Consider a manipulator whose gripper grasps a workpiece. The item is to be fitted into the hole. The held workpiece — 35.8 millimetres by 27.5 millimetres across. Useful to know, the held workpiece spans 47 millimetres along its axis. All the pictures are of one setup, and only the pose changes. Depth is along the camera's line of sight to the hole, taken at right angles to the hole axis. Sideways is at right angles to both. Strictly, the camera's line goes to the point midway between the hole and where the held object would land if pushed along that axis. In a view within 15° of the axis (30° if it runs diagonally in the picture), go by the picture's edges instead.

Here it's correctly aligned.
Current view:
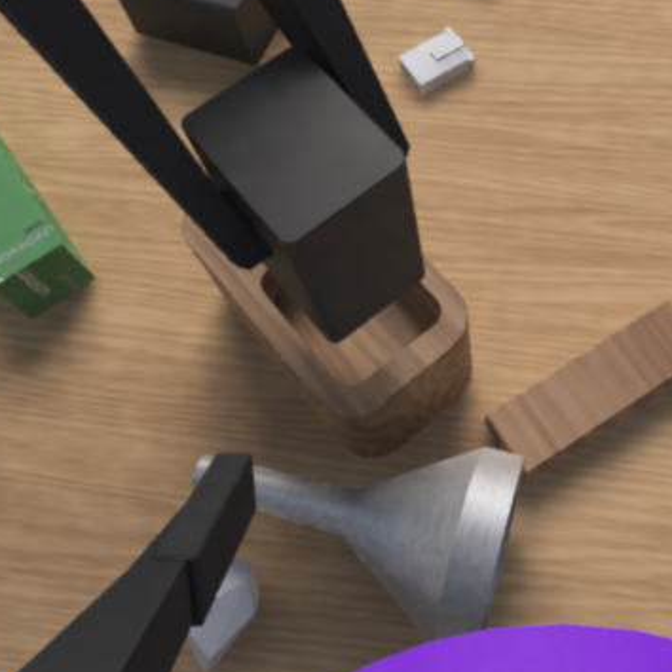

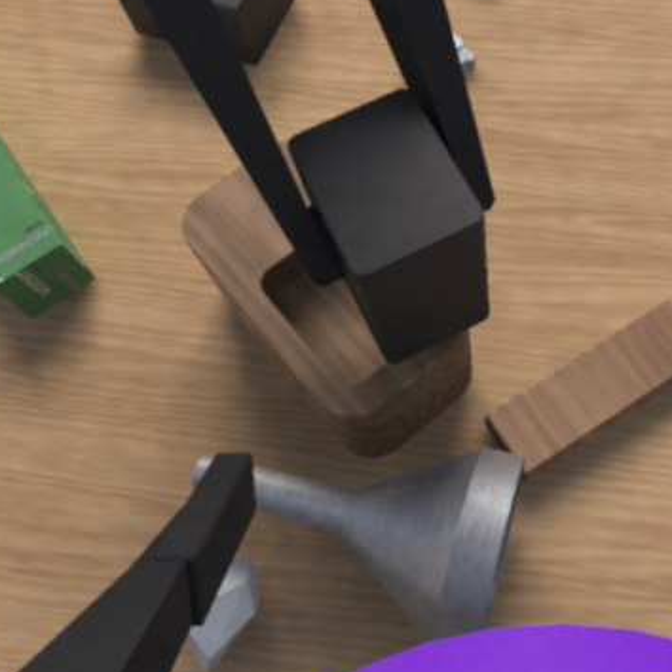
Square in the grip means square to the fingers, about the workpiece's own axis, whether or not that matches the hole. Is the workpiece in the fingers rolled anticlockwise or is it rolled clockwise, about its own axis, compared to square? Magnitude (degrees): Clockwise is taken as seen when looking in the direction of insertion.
0°
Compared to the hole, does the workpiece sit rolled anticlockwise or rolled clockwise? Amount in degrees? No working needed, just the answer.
clockwise, 13°
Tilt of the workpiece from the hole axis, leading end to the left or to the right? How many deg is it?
right, 1°
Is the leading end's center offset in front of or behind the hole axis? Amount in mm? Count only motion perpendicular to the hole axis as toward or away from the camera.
in front, 6 mm
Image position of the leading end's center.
x=409, y=282
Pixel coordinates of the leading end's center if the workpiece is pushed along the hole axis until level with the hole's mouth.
x=412, y=298
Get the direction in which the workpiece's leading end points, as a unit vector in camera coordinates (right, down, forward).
[0.05, 0.41, 0.91]
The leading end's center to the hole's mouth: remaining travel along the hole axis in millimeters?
10 mm

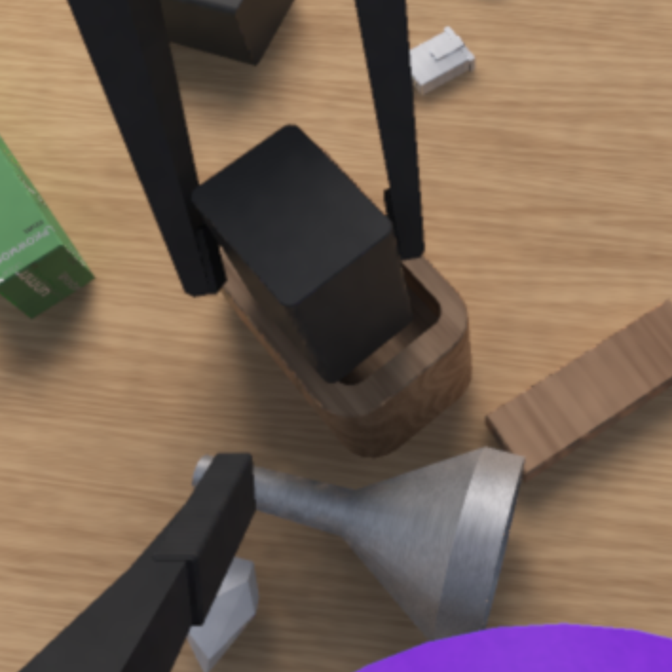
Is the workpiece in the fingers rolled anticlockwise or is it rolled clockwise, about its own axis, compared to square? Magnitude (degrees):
anticlockwise, 31°
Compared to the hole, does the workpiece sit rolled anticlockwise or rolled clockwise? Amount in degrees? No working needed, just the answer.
anticlockwise, 1°
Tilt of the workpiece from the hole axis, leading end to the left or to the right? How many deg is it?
0°
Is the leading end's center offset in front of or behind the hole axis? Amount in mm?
0 mm
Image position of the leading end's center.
x=330, y=303
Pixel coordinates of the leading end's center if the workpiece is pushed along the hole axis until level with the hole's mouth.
x=330, y=303
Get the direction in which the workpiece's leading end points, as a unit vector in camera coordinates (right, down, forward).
[0.04, 0.40, 0.91]
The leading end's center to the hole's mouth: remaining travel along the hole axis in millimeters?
0 mm

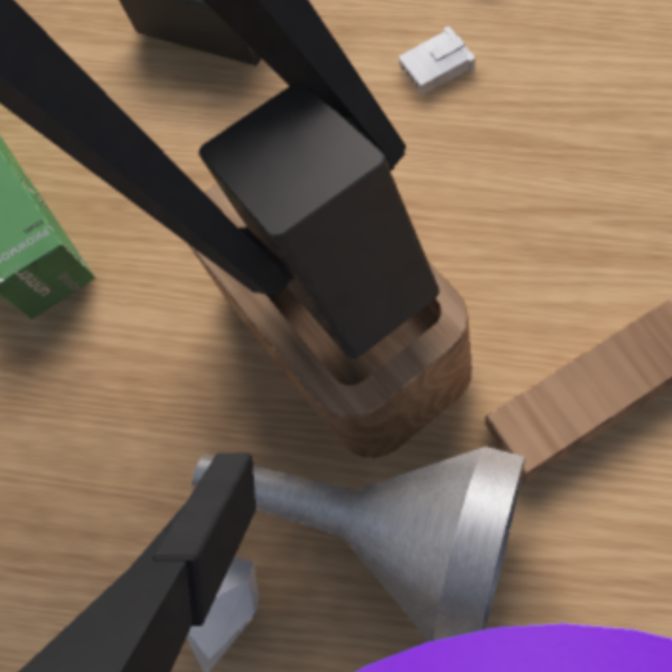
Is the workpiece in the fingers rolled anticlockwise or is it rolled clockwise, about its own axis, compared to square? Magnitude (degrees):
clockwise, 14°
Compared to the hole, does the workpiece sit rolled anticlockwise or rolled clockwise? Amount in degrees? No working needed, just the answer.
clockwise, 1°
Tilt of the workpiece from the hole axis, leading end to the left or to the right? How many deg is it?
right, 6°
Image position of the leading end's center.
x=358, y=284
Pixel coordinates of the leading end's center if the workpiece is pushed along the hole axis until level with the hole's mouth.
x=362, y=295
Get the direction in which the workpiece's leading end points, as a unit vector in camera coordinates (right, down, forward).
[0.21, 0.55, 0.81]
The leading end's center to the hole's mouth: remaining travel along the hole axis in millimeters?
6 mm

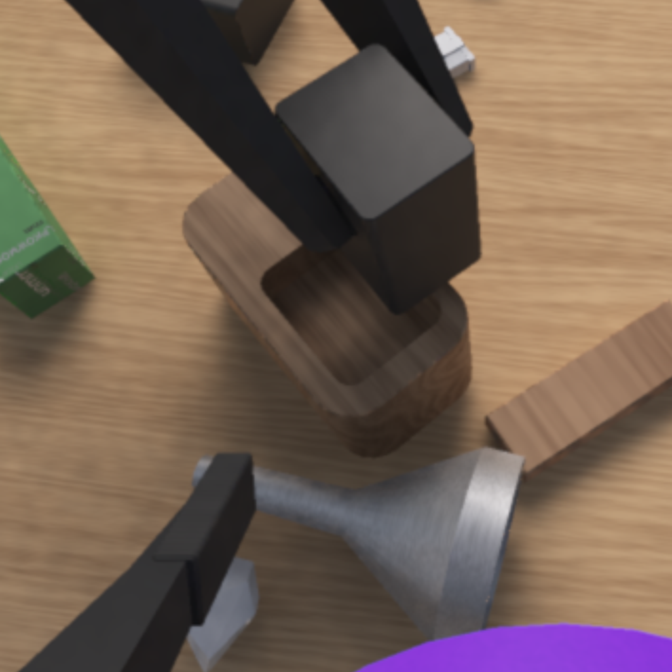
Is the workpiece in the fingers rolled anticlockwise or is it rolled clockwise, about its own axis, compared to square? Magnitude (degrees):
clockwise, 13°
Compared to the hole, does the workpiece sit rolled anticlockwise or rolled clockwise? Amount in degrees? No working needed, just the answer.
clockwise, 3°
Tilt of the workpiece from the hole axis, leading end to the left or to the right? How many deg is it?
right, 1°
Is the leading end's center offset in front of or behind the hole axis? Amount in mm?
behind, 9 mm
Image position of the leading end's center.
x=399, y=237
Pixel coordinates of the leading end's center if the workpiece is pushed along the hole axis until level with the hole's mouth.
x=402, y=249
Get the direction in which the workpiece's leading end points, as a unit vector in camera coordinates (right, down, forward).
[0.05, 0.40, 0.91]
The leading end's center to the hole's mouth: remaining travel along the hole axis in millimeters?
7 mm

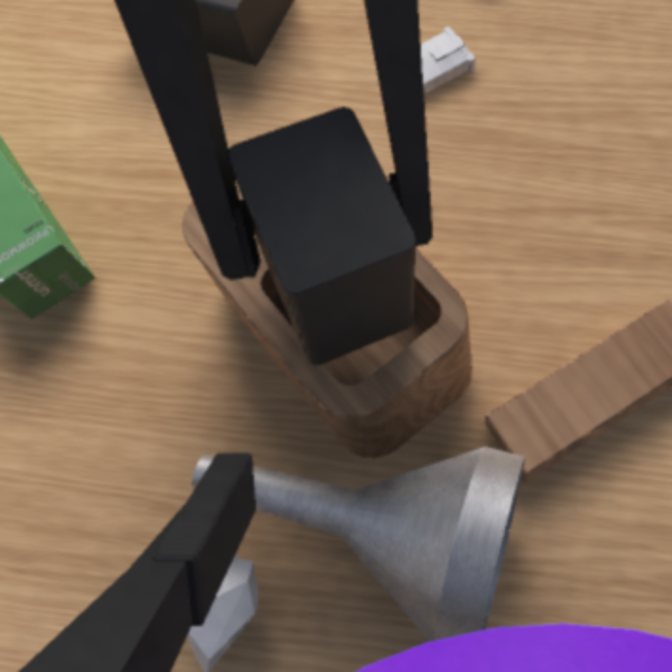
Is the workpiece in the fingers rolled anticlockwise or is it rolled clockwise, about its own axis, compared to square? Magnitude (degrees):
anticlockwise, 14°
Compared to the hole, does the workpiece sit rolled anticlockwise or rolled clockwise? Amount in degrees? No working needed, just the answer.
clockwise, 15°
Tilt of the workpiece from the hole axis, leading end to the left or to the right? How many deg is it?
left, 4°
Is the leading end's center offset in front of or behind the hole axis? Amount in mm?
behind, 2 mm
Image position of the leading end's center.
x=336, y=285
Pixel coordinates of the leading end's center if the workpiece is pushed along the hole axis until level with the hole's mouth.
x=340, y=293
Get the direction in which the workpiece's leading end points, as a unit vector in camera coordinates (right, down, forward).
[-0.07, 0.36, 0.93]
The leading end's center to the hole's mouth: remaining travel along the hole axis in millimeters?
5 mm

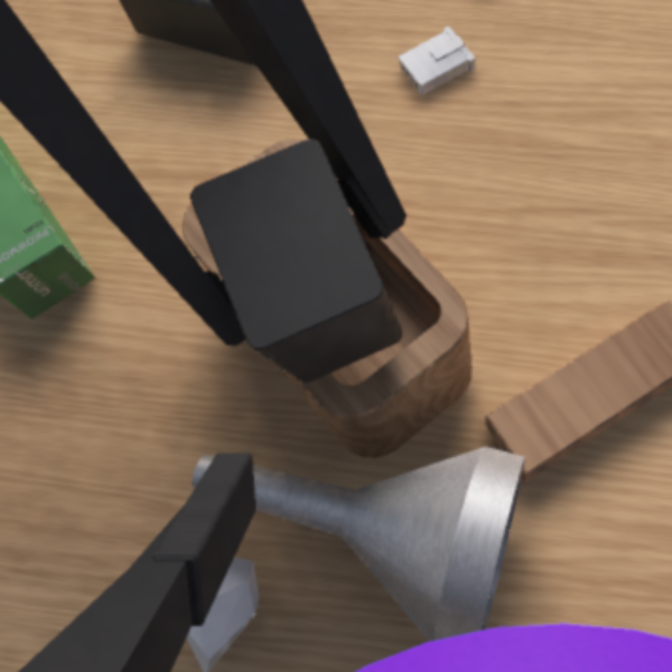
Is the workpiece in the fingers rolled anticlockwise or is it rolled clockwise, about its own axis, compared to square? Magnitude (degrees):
clockwise, 15°
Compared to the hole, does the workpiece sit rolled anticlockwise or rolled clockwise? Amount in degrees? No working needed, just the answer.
clockwise, 16°
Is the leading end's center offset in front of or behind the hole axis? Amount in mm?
in front, 2 mm
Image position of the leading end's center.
x=325, y=297
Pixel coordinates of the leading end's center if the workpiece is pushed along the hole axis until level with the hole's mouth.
x=331, y=309
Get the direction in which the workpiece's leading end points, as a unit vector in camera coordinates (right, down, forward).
[0.01, 0.22, 0.97]
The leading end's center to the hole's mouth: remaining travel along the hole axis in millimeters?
8 mm

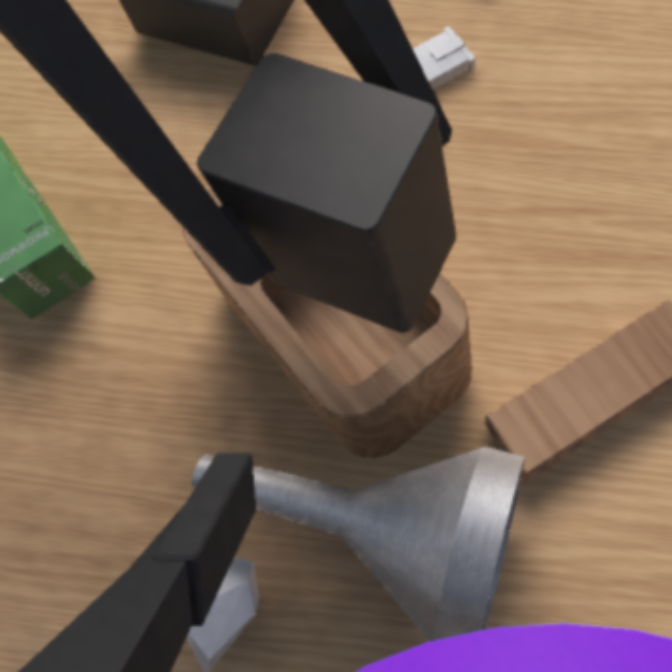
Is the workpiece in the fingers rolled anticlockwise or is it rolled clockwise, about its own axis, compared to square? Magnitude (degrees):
anticlockwise, 26°
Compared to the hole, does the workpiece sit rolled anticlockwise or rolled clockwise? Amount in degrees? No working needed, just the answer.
anticlockwise, 26°
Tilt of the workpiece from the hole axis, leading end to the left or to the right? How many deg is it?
right, 2°
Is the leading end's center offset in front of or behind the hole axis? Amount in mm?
in front, 5 mm
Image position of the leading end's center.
x=363, y=256
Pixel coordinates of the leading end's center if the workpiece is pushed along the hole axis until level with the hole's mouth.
x=378, y=304
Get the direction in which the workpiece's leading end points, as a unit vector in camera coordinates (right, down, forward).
[0.07, 0.40, 0.92]
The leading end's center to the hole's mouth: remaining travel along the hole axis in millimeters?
27 mm
